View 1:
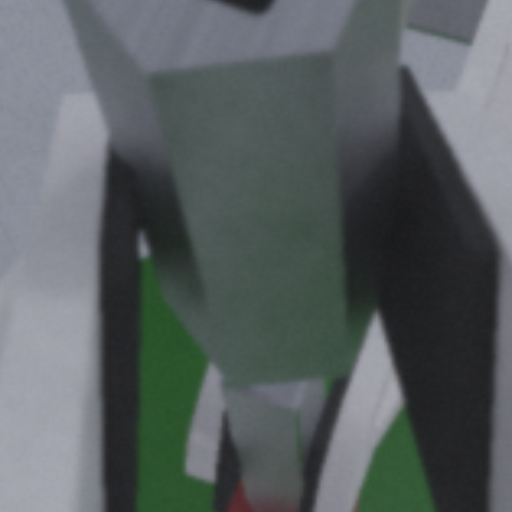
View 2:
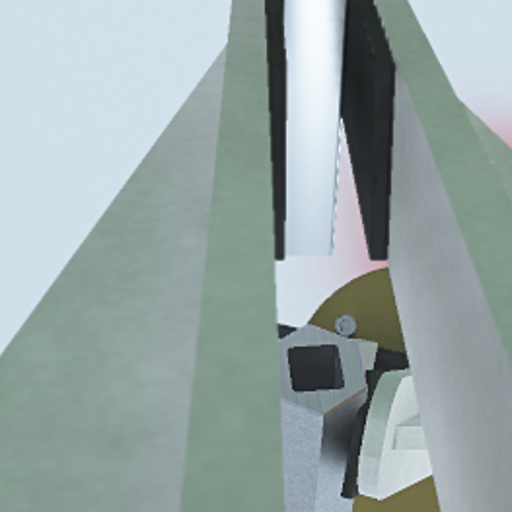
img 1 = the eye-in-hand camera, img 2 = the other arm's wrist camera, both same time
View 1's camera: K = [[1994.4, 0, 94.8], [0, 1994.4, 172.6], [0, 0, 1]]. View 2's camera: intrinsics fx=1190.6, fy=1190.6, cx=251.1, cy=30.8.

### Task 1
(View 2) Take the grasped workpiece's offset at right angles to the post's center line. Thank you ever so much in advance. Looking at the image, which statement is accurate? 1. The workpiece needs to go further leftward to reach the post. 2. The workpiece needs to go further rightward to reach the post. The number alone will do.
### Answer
1
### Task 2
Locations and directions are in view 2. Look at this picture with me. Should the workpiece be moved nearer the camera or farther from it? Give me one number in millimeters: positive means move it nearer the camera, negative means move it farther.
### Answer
+2.7 mm
